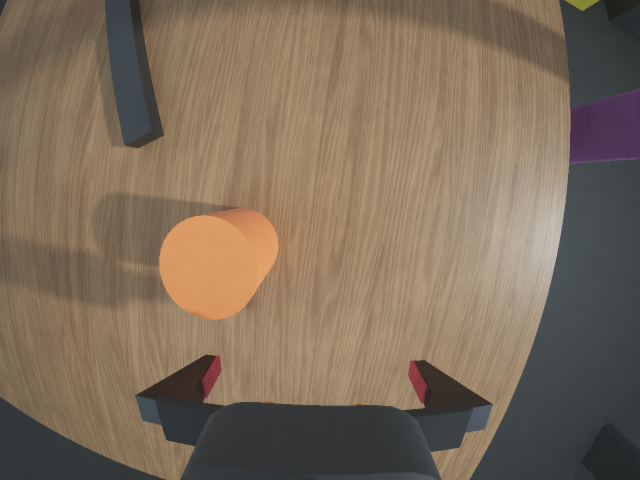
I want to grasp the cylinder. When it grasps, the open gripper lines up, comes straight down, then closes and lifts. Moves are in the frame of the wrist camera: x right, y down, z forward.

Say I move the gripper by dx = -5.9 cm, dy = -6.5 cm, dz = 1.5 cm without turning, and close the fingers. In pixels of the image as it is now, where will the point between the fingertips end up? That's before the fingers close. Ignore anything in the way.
(217, 253)

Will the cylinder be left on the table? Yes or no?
No

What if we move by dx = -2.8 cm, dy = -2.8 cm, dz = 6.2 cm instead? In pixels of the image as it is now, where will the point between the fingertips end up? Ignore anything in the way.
(277, 299)

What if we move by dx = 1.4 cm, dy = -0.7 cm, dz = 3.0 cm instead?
(337, 341)

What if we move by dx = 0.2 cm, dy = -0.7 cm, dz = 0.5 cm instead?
(317, 354)

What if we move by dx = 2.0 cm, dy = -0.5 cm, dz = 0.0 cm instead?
(350, 361)
